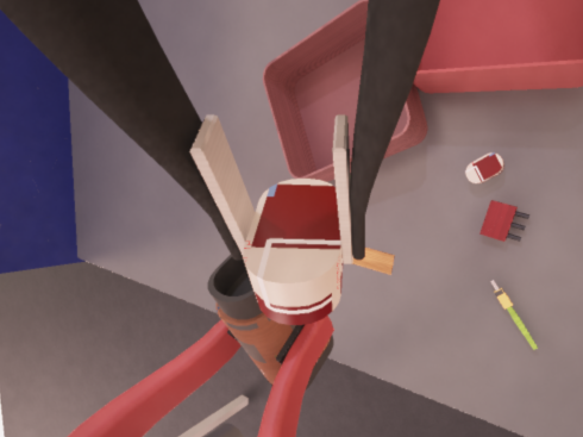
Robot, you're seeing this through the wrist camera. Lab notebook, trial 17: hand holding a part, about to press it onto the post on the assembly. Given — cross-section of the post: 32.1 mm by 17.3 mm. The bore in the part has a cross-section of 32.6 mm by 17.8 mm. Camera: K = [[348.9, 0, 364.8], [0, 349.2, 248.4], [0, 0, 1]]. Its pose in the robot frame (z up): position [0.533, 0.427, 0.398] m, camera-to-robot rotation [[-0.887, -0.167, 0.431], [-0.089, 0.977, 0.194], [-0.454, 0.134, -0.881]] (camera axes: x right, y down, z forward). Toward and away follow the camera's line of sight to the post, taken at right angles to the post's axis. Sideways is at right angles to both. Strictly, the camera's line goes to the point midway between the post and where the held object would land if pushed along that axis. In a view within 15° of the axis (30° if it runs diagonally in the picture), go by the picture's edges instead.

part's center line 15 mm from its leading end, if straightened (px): (291, 231)
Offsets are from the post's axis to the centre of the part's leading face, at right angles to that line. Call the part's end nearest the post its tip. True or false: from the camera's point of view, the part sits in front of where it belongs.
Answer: True
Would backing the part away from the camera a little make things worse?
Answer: No
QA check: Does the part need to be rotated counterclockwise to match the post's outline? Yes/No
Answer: No
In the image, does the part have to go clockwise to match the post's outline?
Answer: Yes.
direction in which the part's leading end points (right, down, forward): [-0.04, 0.68, 0.73]
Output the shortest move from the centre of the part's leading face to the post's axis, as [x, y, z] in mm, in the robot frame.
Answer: [20.1, -2.5, 1.5]
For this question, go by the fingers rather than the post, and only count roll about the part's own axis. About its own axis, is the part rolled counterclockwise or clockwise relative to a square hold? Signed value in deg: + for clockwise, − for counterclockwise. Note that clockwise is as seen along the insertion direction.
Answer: 0
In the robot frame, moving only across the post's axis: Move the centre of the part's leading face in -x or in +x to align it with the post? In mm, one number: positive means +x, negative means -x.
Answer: 20.1
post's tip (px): (253, 260)
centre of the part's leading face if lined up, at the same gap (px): (247, 248)
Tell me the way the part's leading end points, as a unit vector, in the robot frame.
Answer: [0.23, 0.81, -0.54]
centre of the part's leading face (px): (303, 268)
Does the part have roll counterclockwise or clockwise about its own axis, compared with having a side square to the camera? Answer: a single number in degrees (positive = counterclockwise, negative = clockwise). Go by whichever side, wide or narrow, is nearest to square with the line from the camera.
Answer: -13
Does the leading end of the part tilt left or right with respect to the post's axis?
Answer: left
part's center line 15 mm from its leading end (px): (298, 230)
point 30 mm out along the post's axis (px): (215, 184)
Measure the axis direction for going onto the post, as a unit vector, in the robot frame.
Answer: [0.14, 0.78, -0.61]
